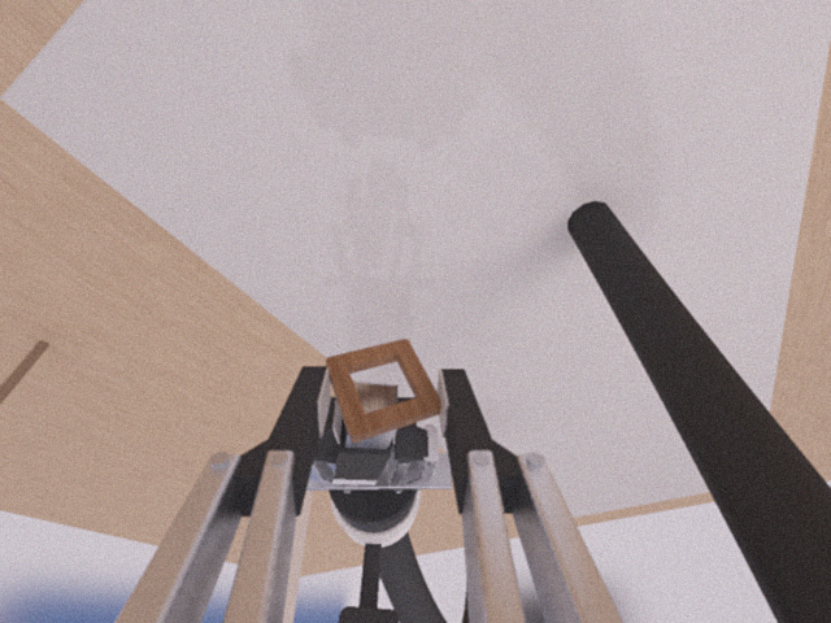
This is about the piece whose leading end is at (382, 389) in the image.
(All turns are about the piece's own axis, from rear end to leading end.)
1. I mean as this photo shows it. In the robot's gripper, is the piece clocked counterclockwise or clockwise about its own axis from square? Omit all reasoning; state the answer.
counterclockwise

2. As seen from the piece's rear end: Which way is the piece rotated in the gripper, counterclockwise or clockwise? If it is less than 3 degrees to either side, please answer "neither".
counterclockwise

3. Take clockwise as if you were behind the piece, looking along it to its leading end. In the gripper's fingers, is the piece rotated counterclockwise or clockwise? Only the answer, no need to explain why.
counterclockwise

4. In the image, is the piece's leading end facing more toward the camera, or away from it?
away
